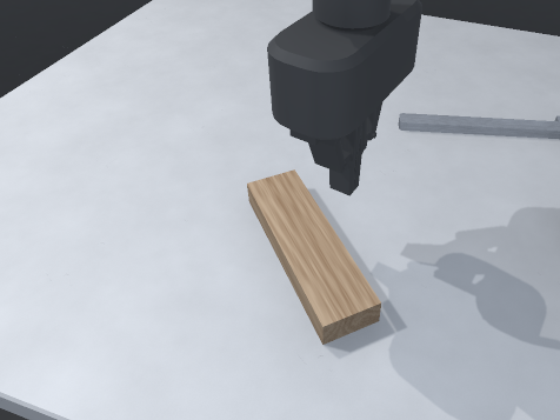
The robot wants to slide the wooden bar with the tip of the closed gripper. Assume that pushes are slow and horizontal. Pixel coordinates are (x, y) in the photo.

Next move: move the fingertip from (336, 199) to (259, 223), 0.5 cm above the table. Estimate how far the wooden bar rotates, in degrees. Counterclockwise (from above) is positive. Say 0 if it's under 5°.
35
